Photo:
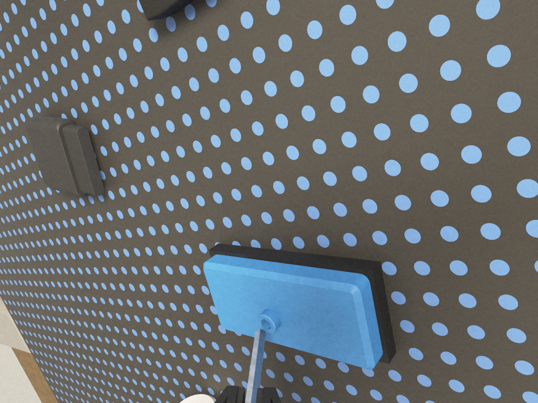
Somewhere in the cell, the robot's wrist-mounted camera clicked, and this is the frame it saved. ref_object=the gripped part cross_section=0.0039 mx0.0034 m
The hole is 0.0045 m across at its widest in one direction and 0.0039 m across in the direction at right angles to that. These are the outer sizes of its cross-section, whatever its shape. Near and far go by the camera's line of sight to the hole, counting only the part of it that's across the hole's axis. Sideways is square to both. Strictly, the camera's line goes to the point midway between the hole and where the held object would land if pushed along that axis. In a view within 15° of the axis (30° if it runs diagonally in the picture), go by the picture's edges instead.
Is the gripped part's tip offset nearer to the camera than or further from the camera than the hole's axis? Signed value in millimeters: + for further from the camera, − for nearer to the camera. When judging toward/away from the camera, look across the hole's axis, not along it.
1

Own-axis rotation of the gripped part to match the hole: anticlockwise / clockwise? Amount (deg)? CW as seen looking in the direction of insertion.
Can't tell exactly from this view: probably between 0° and 35° anticlockwise. A closer look or another angle would help.
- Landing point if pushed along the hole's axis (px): (266, 327)

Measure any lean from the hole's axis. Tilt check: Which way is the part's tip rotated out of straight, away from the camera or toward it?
The tip is rotated 28° away from the camera.
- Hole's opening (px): (265, 324)
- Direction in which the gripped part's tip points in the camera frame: [0.06, -0.32, 0.95]
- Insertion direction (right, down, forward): [0.59, -0.39, 0.71]
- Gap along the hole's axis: 3 mm
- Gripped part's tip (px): (260, 333)
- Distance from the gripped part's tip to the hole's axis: 1 mm
